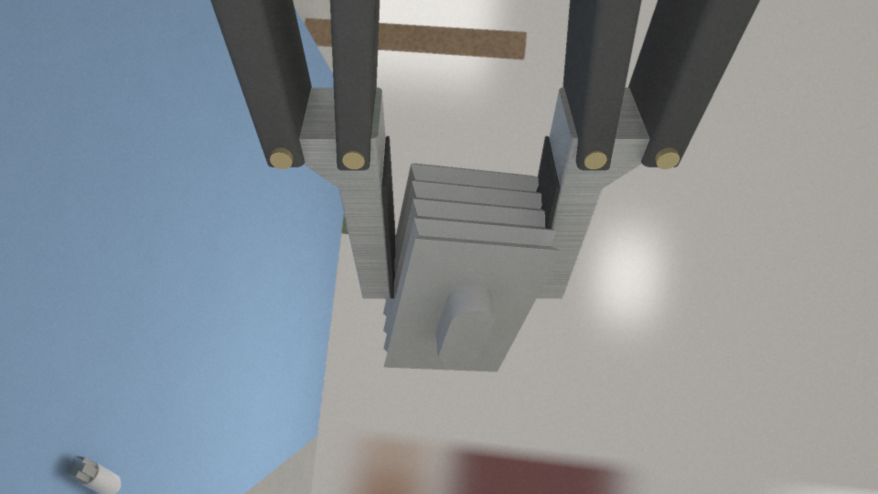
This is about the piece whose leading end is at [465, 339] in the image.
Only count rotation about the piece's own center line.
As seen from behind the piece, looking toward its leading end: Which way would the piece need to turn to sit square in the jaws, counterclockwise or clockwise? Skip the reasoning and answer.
Clockwise
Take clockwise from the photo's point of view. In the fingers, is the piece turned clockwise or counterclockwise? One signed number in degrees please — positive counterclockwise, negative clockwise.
-10.6
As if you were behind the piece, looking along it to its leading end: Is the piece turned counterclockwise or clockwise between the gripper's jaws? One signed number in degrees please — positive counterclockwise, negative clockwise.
10.6
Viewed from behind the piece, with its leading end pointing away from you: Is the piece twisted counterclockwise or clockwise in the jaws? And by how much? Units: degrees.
Counterclockwise, 10.6°
